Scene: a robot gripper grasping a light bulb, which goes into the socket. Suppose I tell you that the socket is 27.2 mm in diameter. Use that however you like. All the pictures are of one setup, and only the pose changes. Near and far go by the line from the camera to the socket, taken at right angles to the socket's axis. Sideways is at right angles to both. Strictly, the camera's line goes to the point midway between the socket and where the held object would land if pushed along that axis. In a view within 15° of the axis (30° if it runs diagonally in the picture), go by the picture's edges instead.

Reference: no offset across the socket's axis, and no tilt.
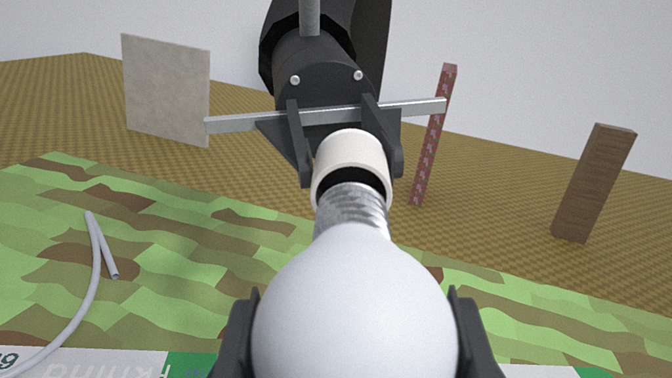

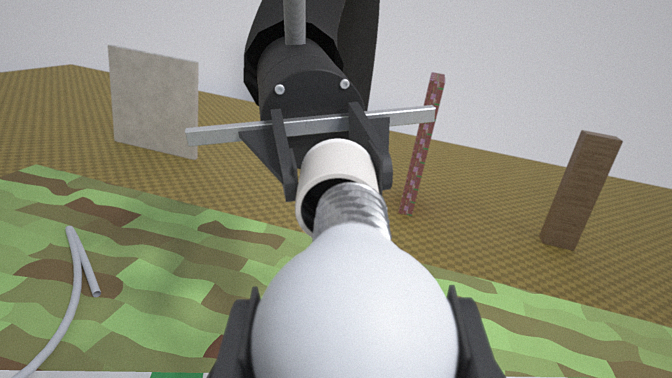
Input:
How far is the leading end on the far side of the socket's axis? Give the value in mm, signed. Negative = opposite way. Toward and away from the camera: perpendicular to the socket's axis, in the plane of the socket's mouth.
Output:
0.0
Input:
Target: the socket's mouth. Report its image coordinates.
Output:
(338, 211)
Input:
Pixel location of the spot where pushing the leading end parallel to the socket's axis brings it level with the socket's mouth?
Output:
(351, 210)

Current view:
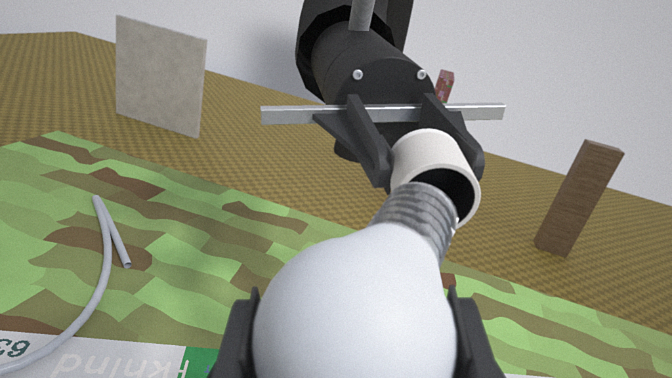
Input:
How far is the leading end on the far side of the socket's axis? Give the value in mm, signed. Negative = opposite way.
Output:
-2.9
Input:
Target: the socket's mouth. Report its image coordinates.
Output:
(437, 200)
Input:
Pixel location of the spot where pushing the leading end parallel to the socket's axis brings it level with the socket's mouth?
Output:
(417, 199)

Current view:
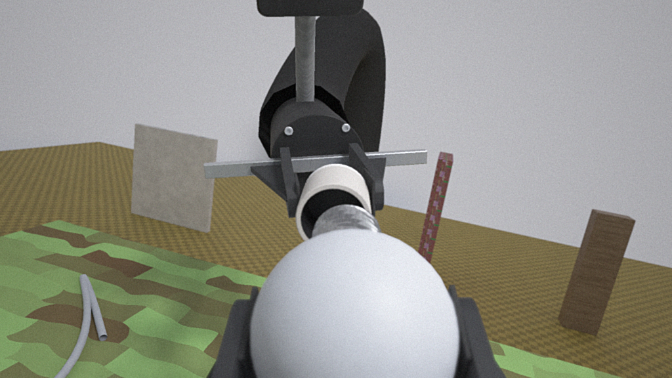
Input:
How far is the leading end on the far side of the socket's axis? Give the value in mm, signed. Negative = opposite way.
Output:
-0.8
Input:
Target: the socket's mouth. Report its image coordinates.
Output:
(333, 220)
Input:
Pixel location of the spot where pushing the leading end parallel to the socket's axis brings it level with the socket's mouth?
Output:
(346, 218)

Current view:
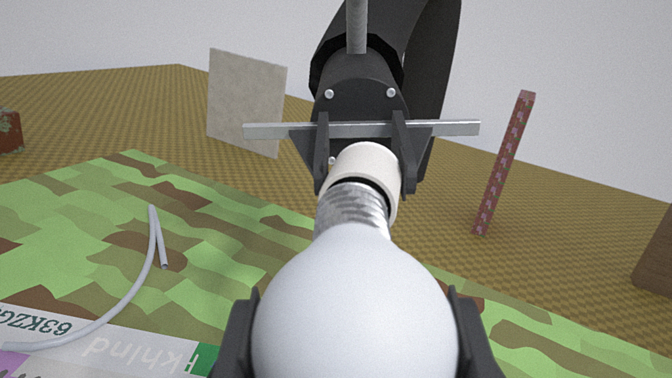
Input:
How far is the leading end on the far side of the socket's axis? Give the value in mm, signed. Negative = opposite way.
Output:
-4.9
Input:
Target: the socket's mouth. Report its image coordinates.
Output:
(356, 207)
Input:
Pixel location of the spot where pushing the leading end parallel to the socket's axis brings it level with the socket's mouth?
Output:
(356, 196)

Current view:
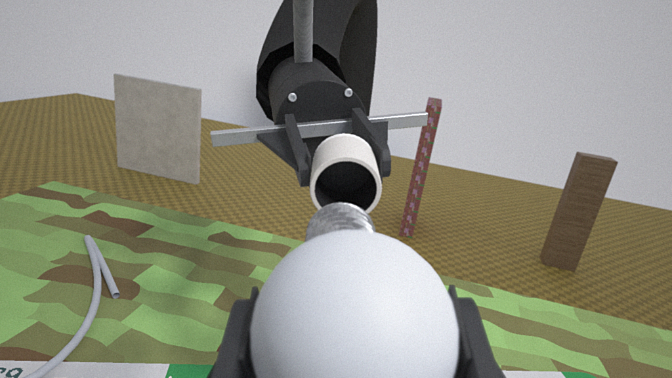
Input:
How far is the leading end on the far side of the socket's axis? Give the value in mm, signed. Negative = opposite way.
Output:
+2.7
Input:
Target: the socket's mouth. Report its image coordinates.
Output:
(345, 190)
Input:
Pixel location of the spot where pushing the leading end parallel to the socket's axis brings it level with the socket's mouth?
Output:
(338, 196)

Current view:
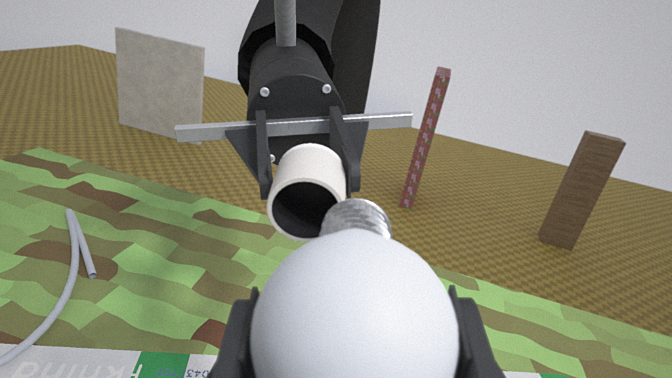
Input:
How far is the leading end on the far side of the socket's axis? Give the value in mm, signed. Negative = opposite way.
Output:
-2.1
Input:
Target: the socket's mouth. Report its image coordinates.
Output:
(305, 211)
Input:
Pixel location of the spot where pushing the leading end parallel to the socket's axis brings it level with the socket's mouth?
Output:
(355, 209)

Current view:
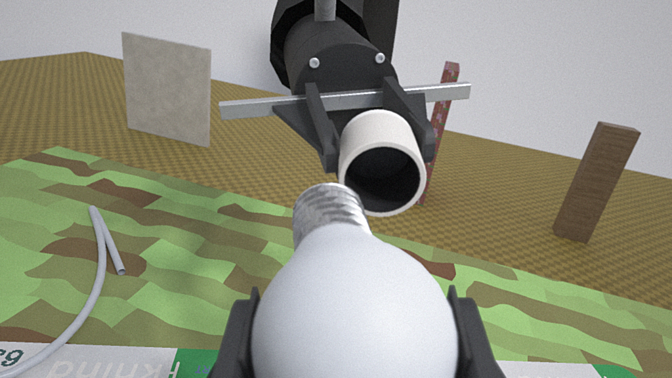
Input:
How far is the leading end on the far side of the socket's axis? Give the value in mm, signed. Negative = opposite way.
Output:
+9.2
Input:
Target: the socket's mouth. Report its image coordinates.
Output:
(382, 181)
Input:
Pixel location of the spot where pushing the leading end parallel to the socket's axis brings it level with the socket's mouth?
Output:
(327, 204)
